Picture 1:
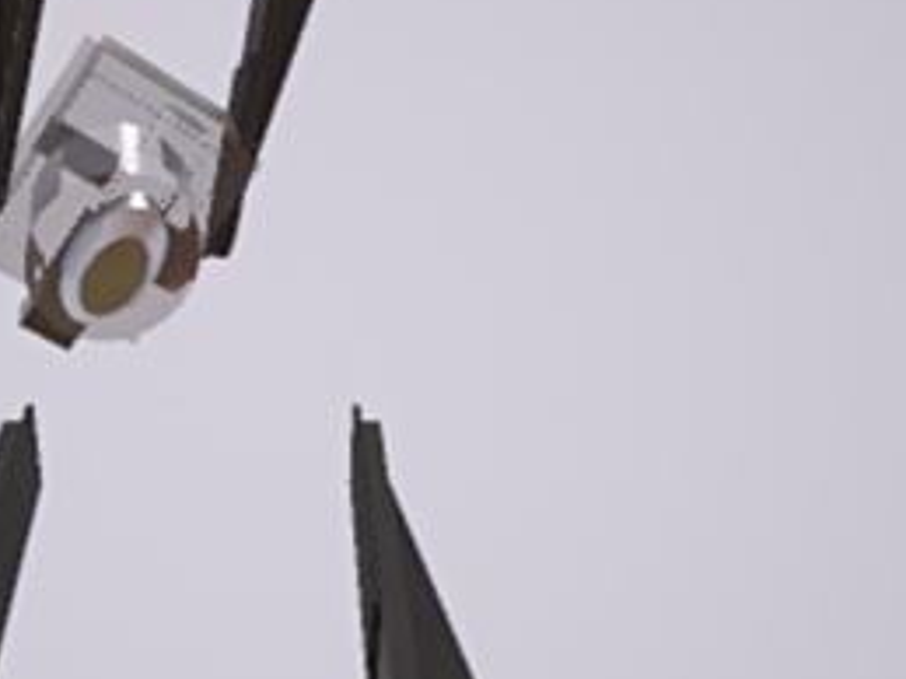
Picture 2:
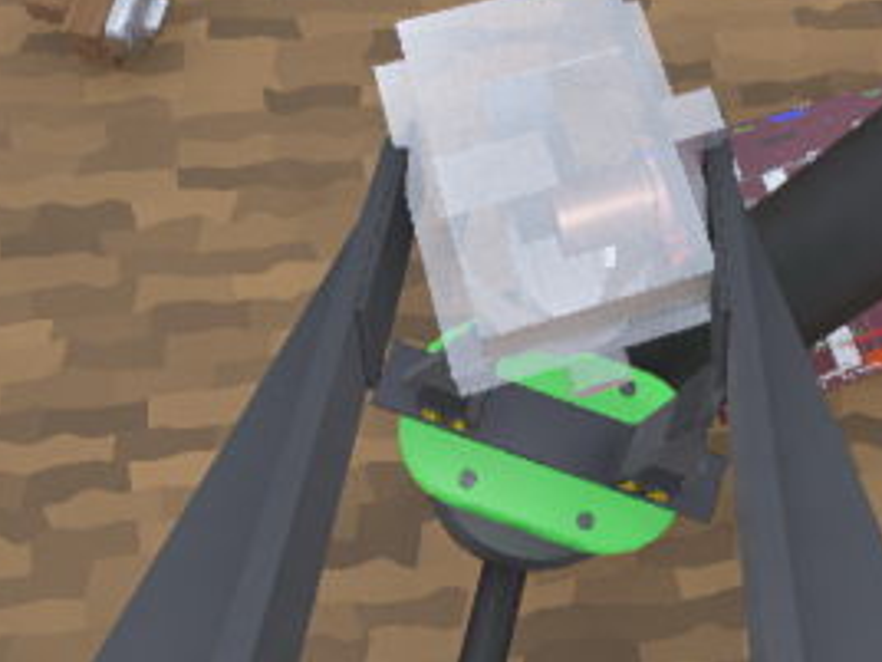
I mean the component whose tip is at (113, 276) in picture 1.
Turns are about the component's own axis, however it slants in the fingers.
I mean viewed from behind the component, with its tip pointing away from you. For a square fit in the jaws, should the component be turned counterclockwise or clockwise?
Clockwise

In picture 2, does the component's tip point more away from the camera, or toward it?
Away

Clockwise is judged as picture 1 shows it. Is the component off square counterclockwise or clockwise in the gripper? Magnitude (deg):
Clockwise, 18 degrees

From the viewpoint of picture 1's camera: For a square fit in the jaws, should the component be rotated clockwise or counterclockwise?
Counterclockwise
